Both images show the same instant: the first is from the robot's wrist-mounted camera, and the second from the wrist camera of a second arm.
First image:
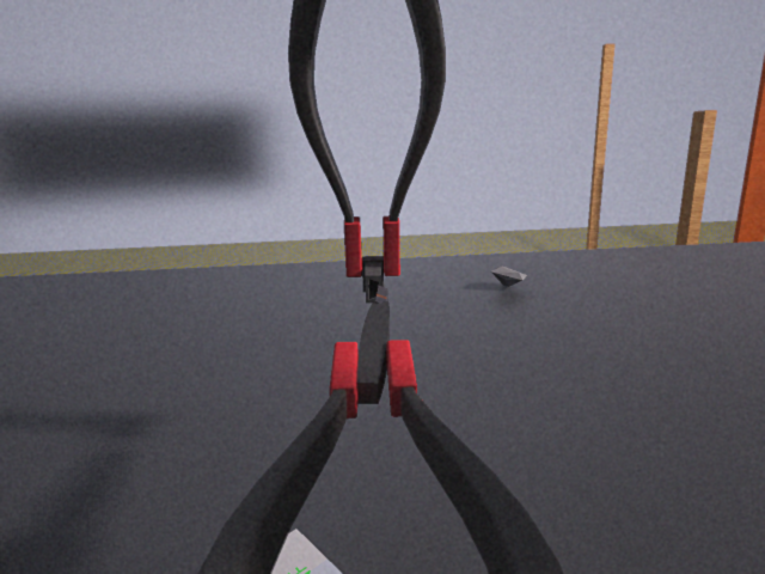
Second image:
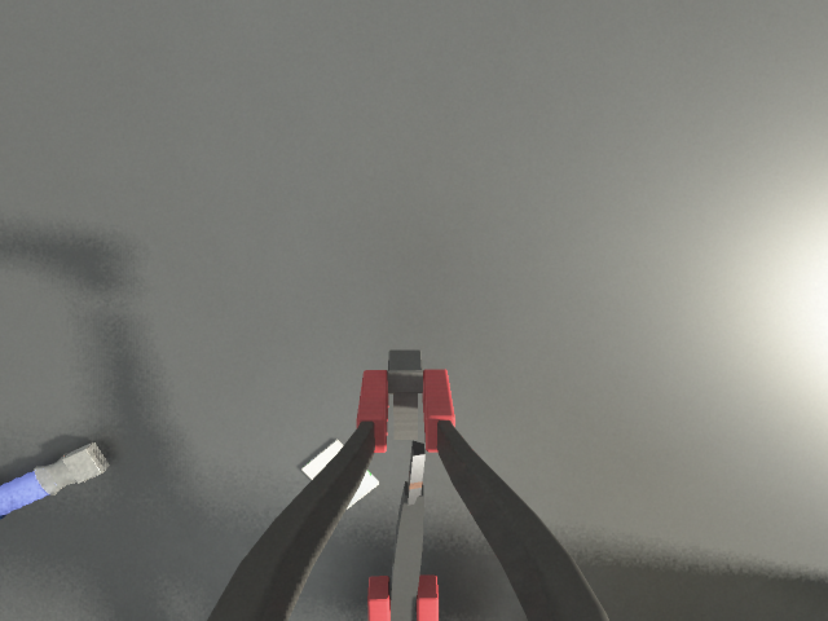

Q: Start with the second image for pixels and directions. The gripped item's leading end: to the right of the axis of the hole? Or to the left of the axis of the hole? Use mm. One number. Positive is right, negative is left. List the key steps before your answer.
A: Tip at (418, 448), hole at (405, 428)
Gap along the axis ≈ 7.4 mm
Pushed straight in, it lands at (418, 428)
Its miss has a component of 12.9 px right
Scale that way ≈ 3.11 px/mm
Offset = 12.9 / 3.11 = 4.1 mm
So: +4.1
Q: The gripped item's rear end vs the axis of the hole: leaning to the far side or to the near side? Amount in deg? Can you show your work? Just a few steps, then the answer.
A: Tip at (418, 448)
50 mm back along its center line: (405, 571)
If it were straight, that would be at (418, 570)
The difference has a component of 1.4 px to the near side
At about 2.2 px/mm, that's 1.4 / 2.2 = 0.6 mm
Its rear end leans asin(0.6 / 50) = 1° that way, so its tip points to the far side
So: near side, 1 degree
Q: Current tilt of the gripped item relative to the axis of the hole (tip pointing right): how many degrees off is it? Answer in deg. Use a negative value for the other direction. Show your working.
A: Tip at (418, 448)
50 mm back along its center line: (405, 571)
If it were straight, that would be at (418, 570)
The difference has a component of 13.5 px left
At about 2.82 px/mm, that's 13.5 / 2.82 = 4.8 mm
Its rear end leans asin(4.8 / 50) = 6° that way, so its tip points right
So: +6
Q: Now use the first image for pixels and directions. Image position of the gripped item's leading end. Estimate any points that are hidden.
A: (383, 295)
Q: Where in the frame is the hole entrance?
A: (373, 289)
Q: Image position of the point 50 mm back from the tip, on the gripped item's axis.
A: (374, 349)
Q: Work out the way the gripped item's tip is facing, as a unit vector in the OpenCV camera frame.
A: [0.06, -0.36, 0.93]
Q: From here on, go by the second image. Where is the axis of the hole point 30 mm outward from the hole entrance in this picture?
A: (406, 506)
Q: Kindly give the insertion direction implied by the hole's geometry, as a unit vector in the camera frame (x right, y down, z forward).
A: [0.00, -0.95, -0.32]
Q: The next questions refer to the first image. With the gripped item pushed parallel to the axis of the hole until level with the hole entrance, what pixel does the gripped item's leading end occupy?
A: (382, 289)
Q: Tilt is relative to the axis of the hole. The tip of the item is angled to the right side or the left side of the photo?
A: It is angled to the right side.
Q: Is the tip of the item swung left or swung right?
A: It's swung right.
